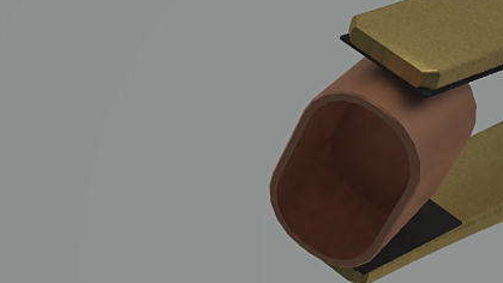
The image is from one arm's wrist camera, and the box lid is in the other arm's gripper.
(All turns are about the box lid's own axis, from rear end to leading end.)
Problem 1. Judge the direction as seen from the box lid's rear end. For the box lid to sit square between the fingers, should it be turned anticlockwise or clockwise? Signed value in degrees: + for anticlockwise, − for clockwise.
-11
